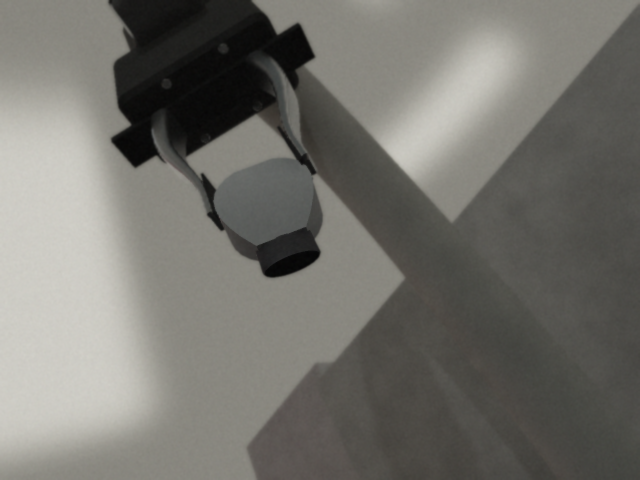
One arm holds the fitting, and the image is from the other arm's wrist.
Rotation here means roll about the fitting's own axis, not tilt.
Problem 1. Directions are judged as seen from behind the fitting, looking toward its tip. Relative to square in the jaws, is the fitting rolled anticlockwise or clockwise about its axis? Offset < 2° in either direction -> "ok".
anticlockwise
